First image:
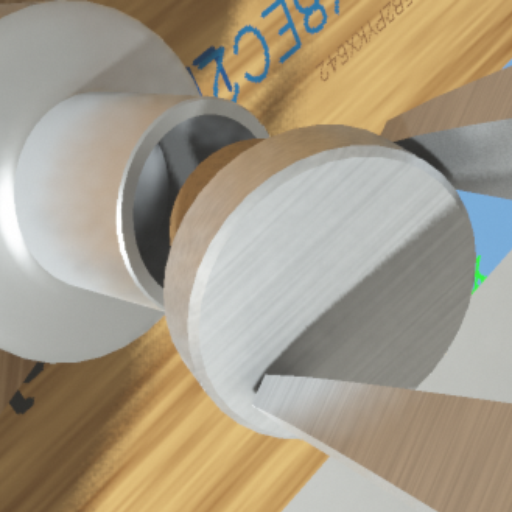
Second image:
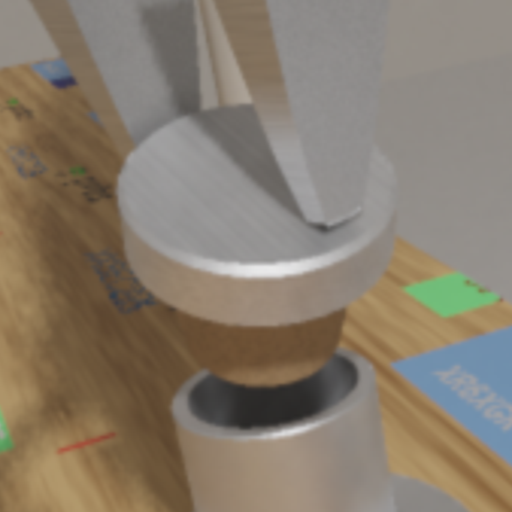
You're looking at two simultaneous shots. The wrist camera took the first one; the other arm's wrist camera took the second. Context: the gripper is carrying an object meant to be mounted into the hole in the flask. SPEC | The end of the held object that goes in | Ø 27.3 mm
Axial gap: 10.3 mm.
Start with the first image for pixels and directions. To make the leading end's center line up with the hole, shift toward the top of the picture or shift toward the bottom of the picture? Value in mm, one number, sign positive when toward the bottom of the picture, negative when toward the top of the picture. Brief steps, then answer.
Leading end at (250, 221), hole at (208, 209)
Gap along the axis ≈ 10.3 mm
Pushed straight in, it lands at (203, 213)
Its miss has a component of 4.9 px toward the bottom of the picture
Scale that way ≈ 6.82 px/mm
Offset = 4.9 / 6.82 = 0.7 mm
Answer: -0.7
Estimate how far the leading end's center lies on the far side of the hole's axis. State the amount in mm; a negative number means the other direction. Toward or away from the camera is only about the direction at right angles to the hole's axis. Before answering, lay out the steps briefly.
The first image: leading end at (250, 221), hole at (208, 209)
The second image: leading end at (263, 329), hole at (273, 386)
Let g be the gap along the axis, d the offset away from the first image's camera, and s the offset downward in the first image
s ≈ 0.7 mm
In the first image it looks 6.0 mm out along the axis: 0.65 g + 0.76 d = 6.0
In the second image it looks 8.9 mm out along the axis: 0.91 g + 0.37 d - 0.2 s = 8.9
Solving: g = 10.3 mm, d = -0.9 mm
Answer: -0.9
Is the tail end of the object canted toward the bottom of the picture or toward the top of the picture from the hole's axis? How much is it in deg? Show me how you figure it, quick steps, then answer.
Leading end at (250, 221)
20 mm back along its center line: (312, 277)
If it were straight, that would be at (356, 240)
The difference has a component of 44.1 px toward the bottom of the picture
At about 7.99 px/mm, that's 44.1 / 7.99 = 5.5 mm
Its tail end leans asin(5.5 / 20) = 16° that way, so its leading end points toward the top of the picture
Answer: 16 degrees down
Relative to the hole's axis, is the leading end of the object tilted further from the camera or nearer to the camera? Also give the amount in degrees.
16 degrees further
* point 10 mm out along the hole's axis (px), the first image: (254, 217)
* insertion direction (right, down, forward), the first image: [-0.66, -0.21, 0.72]
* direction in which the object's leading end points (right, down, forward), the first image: [-0.37, -0.45, 0.81]
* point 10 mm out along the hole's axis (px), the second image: (262, 328)
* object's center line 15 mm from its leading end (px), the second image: (261, 253)
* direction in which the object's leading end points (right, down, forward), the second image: [-0.06, 0.68, 0.73]
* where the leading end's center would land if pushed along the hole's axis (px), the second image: (275, 389)
